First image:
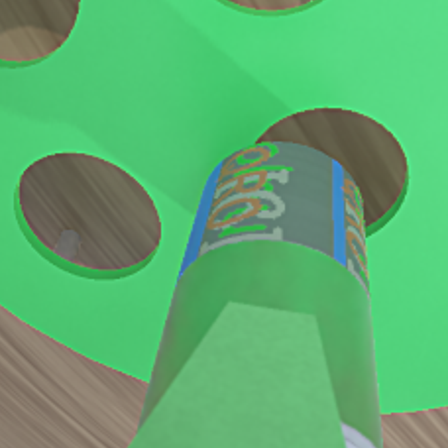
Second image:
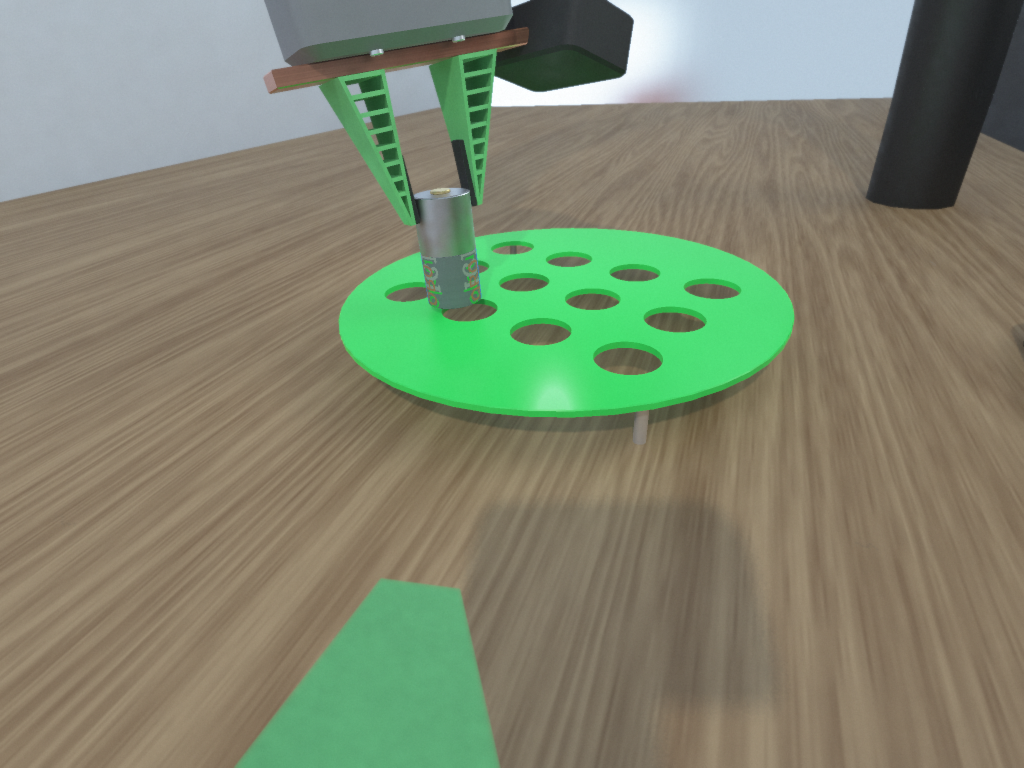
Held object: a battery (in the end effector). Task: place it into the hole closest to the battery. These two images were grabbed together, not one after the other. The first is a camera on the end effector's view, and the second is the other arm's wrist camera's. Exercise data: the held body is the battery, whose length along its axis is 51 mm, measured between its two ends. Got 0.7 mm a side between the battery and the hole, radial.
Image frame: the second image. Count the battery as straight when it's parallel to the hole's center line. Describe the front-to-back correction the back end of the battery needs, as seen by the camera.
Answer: Leaning toward the camera

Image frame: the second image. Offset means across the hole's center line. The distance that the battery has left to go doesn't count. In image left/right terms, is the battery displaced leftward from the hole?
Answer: Yes

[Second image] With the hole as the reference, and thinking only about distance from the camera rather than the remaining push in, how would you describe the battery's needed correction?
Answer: Closer to the camera

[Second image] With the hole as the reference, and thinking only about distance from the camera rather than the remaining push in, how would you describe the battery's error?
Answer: Further from the camera than the target
